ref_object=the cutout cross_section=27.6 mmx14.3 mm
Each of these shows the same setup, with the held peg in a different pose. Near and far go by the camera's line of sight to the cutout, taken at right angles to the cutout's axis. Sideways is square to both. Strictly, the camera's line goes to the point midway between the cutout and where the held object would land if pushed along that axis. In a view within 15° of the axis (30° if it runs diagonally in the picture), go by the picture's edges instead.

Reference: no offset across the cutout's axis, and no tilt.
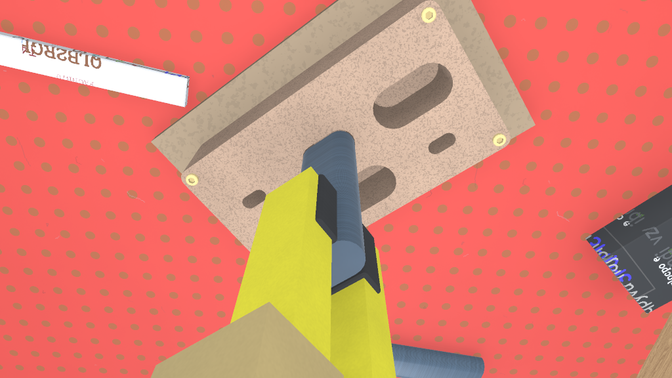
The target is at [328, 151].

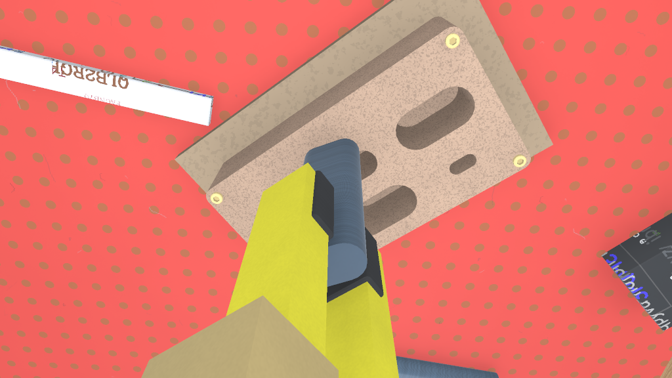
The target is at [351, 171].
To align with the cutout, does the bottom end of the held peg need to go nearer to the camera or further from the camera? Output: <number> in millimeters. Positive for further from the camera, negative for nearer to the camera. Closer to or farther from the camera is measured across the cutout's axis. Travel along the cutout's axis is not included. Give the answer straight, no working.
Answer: 8.0

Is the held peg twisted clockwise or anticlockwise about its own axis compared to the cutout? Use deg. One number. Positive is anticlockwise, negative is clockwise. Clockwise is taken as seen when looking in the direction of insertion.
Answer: -14.7

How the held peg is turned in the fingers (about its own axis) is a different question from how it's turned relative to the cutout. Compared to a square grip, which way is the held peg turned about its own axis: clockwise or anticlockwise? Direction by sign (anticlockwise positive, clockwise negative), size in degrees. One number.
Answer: -14.7

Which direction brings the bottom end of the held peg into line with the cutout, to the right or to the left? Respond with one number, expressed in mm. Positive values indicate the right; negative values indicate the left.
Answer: 9.4

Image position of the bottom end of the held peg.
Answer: [331, 156]

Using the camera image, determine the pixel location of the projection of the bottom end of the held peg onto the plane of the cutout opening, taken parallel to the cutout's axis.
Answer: [331, 156]

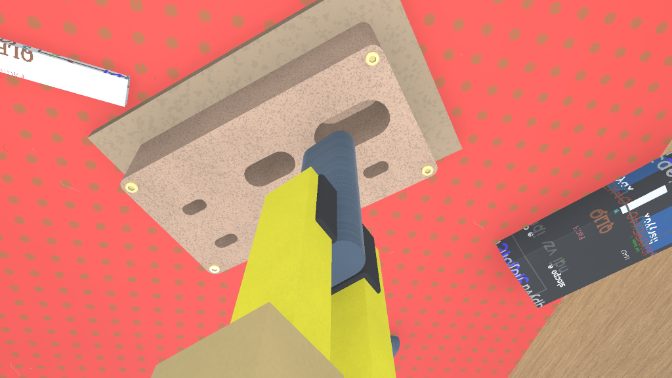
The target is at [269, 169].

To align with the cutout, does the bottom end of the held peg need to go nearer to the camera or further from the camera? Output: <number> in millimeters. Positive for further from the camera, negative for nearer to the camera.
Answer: 13.7

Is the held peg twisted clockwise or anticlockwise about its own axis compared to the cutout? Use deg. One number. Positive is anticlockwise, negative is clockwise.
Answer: 6.9

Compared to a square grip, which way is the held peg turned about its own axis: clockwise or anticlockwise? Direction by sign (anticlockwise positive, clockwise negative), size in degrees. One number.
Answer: 0.0

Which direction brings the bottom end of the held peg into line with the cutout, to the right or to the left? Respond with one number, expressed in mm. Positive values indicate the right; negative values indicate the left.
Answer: -29.0

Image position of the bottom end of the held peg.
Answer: [328, 151]

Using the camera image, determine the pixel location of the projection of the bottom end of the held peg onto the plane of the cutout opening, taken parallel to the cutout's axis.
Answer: [327, 145]

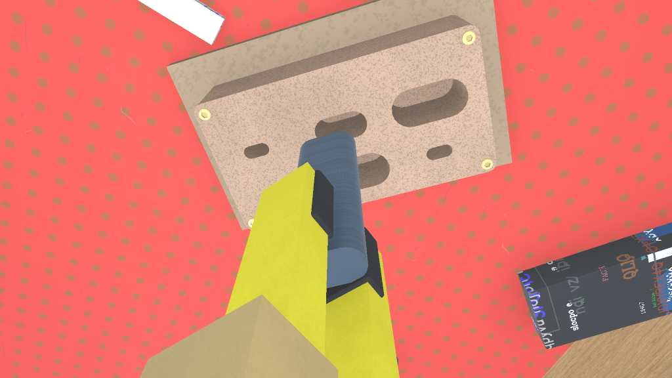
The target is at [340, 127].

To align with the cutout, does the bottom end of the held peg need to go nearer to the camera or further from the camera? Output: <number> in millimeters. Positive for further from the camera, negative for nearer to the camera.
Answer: -2.5

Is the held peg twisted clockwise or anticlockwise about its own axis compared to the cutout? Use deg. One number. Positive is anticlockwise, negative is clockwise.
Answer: 0.9

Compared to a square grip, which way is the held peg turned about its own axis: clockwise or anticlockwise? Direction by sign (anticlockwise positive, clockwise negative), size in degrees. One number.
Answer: -17.9

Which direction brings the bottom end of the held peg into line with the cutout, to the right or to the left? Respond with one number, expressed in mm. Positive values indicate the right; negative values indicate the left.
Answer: 6.4

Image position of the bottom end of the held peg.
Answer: [327, 148]

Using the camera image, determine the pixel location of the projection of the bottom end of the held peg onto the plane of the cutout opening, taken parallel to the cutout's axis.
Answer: [328, 132]

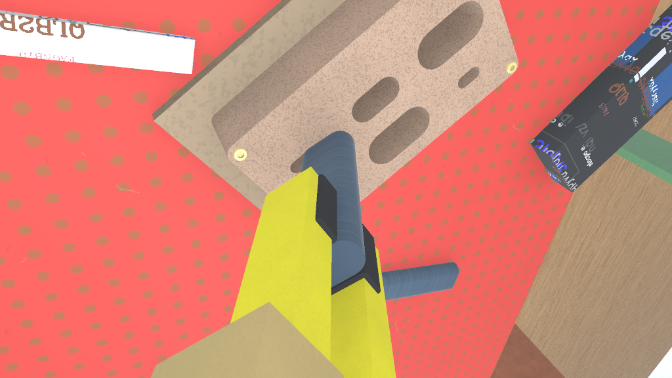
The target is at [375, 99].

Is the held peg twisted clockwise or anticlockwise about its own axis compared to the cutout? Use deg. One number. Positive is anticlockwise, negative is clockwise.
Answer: 0.0

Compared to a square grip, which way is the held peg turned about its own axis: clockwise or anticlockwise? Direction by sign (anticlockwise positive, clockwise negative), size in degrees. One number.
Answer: 0.0

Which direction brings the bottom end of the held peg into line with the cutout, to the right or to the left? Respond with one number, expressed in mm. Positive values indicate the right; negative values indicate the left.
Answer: 33.4

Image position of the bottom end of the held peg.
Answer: [328, 151]

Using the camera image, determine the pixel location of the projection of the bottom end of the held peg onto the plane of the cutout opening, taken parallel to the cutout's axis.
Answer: [324, 147]

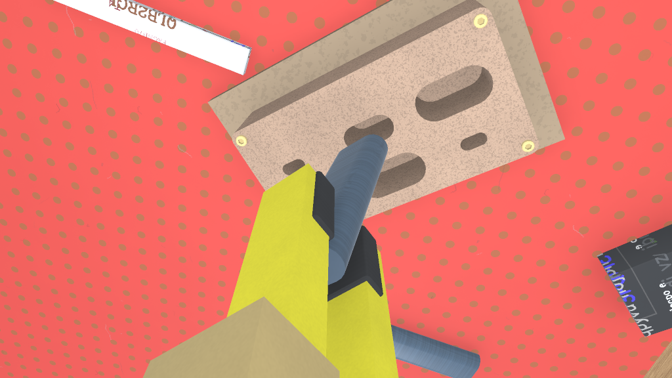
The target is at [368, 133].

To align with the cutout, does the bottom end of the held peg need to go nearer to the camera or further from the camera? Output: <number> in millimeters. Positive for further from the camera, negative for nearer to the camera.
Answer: -1.2

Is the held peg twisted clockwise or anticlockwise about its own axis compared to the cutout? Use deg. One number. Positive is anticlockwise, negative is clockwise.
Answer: 7.7

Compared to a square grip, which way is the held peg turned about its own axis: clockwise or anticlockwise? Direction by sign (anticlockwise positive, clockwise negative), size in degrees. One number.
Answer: 2.0

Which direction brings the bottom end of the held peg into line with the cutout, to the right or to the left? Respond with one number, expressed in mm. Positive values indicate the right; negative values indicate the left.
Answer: 1.8

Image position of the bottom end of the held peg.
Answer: [361, 154]

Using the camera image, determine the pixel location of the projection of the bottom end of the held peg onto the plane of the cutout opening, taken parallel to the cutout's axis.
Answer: [364, 134]

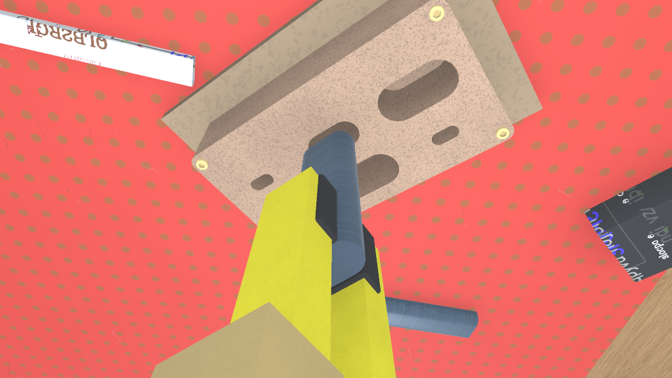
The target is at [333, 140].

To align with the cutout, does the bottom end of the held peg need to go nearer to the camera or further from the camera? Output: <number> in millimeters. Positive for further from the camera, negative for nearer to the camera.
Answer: -1.3

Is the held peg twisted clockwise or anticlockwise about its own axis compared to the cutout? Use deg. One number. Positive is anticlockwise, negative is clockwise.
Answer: 0.0

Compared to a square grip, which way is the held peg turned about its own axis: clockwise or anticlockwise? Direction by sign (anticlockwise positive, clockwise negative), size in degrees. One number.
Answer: 0.0

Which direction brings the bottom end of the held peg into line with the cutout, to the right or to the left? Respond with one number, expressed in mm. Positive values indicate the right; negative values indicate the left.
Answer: 2.0

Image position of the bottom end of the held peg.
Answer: [328, 151]

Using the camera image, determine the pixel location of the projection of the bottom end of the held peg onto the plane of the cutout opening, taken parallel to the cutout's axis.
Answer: [329, 142]

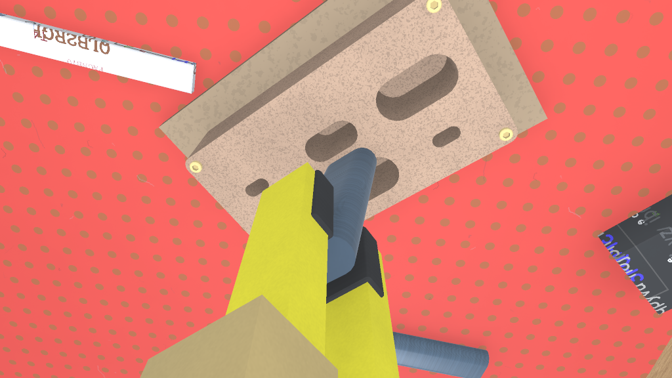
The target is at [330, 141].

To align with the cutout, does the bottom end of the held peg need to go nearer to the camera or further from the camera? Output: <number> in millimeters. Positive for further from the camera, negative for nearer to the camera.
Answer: -11.7

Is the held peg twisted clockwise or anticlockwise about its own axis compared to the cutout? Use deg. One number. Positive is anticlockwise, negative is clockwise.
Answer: 0.0

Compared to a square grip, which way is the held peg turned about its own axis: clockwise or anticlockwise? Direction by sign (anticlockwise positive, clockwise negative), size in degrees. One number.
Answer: 0.0

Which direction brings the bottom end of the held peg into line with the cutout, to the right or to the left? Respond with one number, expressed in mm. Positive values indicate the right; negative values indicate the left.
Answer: -10.9

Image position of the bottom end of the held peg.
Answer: [350, 168]

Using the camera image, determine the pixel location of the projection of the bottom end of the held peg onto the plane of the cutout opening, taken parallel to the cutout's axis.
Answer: [350, 165]
